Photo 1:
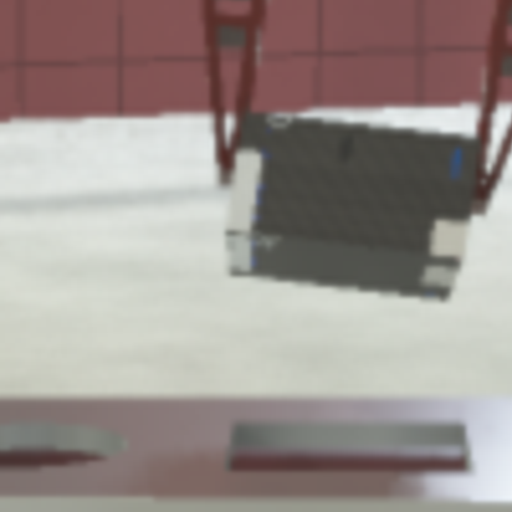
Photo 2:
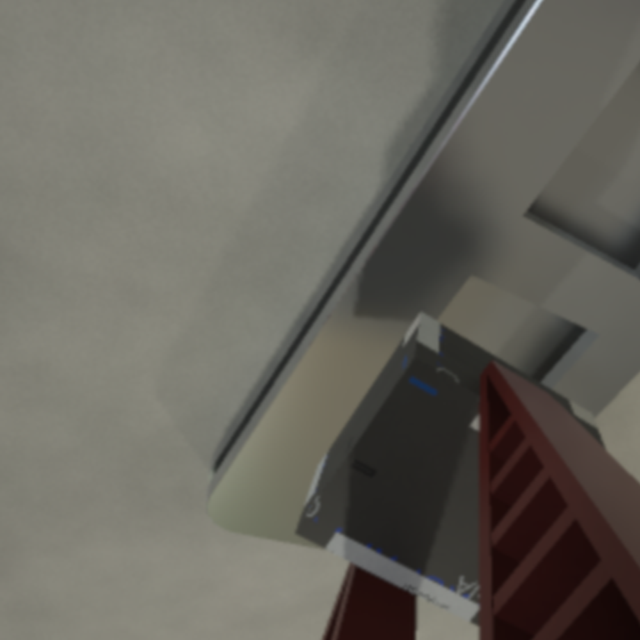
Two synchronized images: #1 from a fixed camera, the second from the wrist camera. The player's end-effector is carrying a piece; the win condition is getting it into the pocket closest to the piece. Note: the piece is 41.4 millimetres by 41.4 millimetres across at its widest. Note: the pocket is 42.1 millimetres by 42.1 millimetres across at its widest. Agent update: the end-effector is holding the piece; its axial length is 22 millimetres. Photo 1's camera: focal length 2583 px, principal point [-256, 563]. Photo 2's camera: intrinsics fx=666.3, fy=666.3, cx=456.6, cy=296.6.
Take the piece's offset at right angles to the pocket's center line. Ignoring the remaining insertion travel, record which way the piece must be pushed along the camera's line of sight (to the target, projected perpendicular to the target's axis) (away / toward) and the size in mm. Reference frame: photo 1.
Toward, 18.2 mm
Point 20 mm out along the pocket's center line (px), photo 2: [511, 423]
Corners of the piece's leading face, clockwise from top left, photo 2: [421, 311], [592, 413], [481, 552], [318, 465]
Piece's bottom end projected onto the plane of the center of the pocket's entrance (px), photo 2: [427, 349]
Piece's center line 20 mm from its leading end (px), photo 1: [356, 160]
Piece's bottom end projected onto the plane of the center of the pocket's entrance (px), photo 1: [337, 424]
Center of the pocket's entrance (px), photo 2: [490, 366]

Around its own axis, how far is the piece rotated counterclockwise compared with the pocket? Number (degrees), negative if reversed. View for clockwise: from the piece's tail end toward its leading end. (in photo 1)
0
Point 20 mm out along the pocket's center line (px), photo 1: [349, 336]

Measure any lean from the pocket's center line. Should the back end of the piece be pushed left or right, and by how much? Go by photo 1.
Left, 7°

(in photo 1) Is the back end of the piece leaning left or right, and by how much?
Right, 7°
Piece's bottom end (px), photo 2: [453, 440]
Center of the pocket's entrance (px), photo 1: [347, 445]
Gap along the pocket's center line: 29.6 mm
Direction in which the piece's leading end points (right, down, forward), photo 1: [-0.16, 0.99, -0.05]
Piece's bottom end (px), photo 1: [340, 266]

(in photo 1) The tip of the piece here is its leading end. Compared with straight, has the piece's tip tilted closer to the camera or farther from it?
Closer to the camera.

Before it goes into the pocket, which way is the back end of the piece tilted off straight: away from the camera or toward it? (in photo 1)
The back end is tilted 20° away from the camera.
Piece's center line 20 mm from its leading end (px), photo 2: [452, 498]
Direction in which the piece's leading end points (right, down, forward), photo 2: [0.00, -0.33, 0.95]
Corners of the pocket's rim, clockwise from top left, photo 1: [233, 421], [463, 422], [475, 472], [224, 471]

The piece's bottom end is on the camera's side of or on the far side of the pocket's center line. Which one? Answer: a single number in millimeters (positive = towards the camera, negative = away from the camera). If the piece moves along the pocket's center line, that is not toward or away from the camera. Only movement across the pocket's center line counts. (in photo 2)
12.5

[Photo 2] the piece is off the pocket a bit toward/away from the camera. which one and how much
toward, 12.5 mm

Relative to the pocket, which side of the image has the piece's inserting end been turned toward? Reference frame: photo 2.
Right

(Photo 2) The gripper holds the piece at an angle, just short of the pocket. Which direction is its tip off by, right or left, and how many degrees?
Right, 7 degrees
